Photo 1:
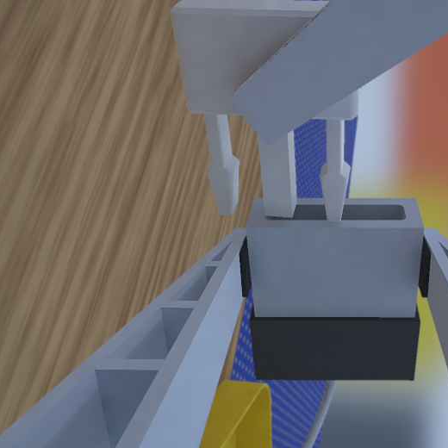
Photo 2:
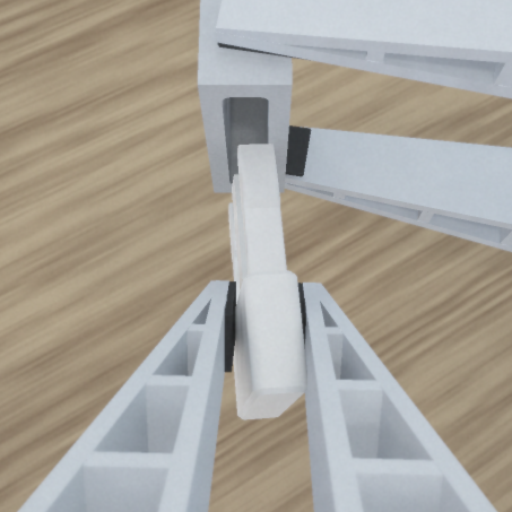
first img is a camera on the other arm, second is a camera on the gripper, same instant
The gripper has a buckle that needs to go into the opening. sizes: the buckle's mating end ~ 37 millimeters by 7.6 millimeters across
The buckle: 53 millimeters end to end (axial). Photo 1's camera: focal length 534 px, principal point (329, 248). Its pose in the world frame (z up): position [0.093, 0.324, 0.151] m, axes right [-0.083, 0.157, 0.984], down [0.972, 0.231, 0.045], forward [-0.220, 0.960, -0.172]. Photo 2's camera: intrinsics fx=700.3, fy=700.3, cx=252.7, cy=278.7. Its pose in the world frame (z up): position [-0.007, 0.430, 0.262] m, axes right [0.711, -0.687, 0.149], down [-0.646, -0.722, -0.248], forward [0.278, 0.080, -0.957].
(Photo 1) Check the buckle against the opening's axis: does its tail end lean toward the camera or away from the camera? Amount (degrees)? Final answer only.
5° toward
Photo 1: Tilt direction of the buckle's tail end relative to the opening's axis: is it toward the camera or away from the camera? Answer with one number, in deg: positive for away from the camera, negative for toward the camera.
-5
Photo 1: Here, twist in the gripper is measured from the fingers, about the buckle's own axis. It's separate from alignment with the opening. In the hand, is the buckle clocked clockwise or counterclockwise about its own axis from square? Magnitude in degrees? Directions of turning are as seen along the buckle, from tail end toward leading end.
6° clockwise
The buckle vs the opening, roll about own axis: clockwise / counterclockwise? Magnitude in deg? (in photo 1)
6° clockwise
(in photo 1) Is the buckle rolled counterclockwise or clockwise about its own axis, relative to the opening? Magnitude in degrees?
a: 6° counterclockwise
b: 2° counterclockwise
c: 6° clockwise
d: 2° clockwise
c
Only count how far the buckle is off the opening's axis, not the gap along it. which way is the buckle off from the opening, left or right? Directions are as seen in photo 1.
left
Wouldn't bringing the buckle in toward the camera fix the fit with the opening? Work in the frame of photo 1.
Yes
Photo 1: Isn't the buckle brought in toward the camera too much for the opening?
No
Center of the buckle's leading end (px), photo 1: (281, 210)
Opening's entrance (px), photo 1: (334, 212)
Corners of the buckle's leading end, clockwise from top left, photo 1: (225, 199), (343, 206), (340, 222), (218, 214)
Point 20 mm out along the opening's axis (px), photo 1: (334, 142)
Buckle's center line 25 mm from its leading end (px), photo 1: (275, 124)
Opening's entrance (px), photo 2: (247, 146)
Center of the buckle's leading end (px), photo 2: (248, 179)
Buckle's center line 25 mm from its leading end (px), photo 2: (258, 282)
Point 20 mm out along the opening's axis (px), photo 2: (246, 235)
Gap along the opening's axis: 0.6 mm
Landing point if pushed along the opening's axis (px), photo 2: (248, 177)
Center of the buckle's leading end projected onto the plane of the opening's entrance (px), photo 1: (281, 212)
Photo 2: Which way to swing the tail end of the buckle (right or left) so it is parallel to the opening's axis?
Left
